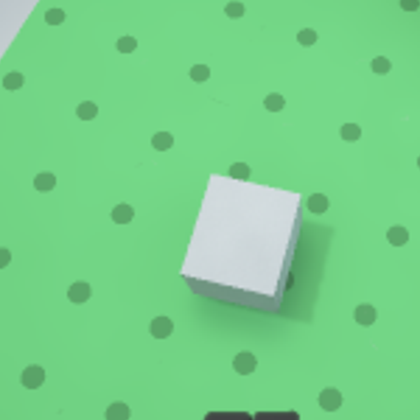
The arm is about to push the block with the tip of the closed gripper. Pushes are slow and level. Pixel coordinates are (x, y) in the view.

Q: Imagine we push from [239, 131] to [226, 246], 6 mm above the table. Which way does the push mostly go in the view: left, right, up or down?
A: down

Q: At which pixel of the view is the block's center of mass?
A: [245, 245]

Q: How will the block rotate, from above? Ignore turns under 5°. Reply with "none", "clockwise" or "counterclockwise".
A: counterclockwise
